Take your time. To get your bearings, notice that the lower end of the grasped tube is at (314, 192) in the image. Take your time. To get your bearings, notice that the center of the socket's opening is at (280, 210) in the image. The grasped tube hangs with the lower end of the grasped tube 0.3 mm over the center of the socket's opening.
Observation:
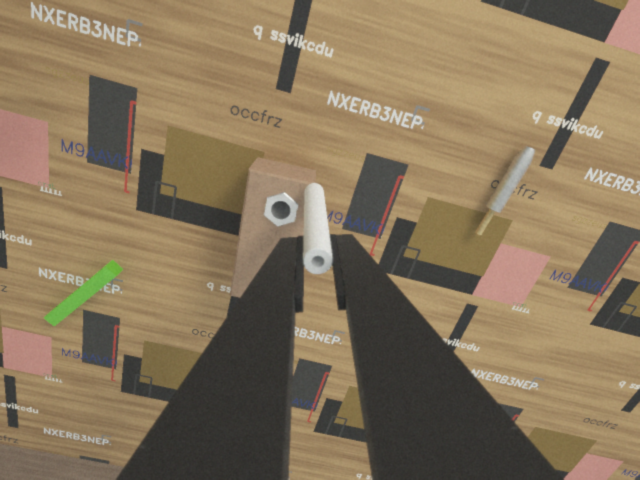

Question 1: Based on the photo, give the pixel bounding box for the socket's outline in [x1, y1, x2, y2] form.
[270, 200, 290, 219]

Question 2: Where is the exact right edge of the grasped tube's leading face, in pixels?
(323, 194)

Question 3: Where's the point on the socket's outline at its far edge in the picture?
(279, 219)

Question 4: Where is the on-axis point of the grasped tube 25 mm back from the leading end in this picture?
(314, 209)

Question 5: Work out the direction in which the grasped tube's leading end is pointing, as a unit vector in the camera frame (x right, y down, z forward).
[-0.01, -0.42, 0.91]

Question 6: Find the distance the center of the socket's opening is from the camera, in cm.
19.8 cm

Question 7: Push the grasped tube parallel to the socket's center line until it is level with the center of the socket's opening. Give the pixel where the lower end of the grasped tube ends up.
(314, 192)

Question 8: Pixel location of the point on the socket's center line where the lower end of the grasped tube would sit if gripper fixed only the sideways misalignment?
(280, 210)

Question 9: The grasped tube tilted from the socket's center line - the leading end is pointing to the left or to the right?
left

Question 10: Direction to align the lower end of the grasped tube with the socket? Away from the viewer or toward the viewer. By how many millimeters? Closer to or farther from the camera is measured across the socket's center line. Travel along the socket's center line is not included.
away, 13.2 mm

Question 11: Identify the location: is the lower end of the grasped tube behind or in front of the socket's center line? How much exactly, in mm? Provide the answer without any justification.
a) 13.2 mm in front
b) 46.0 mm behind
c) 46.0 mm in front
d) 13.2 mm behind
a

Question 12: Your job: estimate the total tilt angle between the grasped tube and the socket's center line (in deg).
2.1°
